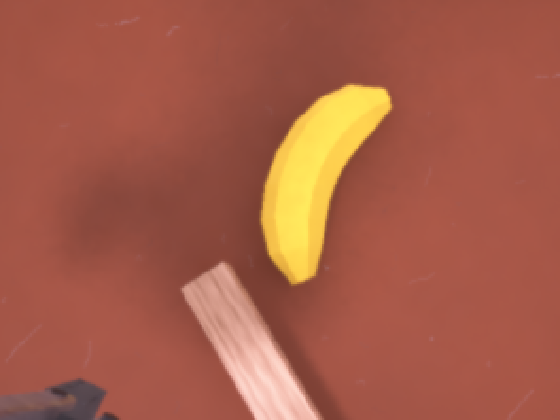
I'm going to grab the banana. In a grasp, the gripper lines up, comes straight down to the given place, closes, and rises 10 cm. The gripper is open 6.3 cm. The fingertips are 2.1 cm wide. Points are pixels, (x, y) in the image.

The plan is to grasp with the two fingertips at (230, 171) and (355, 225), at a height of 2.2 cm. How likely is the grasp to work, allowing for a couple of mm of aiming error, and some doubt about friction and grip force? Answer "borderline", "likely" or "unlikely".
borderline
